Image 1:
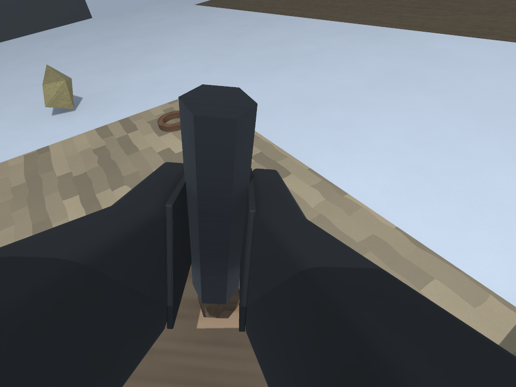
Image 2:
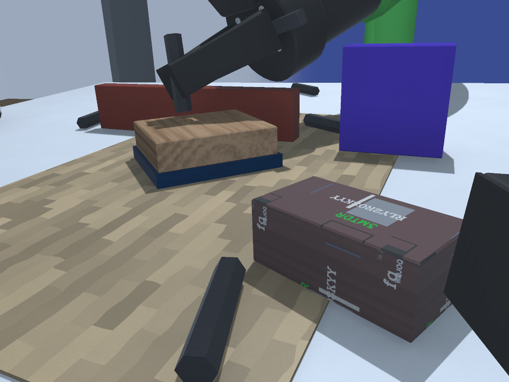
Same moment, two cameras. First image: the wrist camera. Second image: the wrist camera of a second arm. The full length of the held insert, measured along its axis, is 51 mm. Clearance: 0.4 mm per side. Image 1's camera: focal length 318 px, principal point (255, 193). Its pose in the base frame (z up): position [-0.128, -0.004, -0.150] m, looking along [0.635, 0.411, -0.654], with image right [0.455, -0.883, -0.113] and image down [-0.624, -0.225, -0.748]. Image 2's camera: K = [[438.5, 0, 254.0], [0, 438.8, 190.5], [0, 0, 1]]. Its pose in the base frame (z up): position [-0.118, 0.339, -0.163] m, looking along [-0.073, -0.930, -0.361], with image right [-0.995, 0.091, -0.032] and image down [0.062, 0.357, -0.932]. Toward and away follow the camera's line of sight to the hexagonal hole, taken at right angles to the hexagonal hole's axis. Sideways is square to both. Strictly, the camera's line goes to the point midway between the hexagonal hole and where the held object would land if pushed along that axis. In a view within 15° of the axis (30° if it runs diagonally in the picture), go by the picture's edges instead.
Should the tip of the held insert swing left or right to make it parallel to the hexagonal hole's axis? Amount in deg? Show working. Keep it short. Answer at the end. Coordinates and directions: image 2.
Tip at (184, 111)
50 mm back along its center line: (172, 36)
If it were straight, that would be at (177, 35)
The difference has a component of 4.7 px left
At about 1.53 px/mm, that's 4.7 / 1.53 = 3.1 mm
Its top leans asin(3.1 / 50) = 4° that way, so its tip points right
Answer: Left, 4°
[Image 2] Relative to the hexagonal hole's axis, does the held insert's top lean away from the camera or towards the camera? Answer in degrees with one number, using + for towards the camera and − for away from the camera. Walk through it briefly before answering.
If it were straight, the held insert would be seen about 79° from end-on
It's seen about 91° from end-on
Its top leans 91 - 79 = 12° away from the camera, so its tip points towards the camera
Answer: -12
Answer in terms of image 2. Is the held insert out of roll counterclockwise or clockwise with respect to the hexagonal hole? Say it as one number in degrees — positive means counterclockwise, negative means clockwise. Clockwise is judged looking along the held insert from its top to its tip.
8
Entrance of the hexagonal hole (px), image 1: (220, 298)
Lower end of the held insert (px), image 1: (215, 285)
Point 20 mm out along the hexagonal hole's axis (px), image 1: (203, 251)
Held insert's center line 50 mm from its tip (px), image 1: (218, 107)
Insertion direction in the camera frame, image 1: [0.11, 0.75, 0.65]
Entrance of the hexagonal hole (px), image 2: (184, 120)
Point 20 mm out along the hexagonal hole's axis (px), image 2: (182, 91)
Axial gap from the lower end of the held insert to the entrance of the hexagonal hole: 6.1 mm
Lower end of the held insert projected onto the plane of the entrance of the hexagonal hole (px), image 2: (184, 120)
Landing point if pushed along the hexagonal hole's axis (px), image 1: (220, 298)
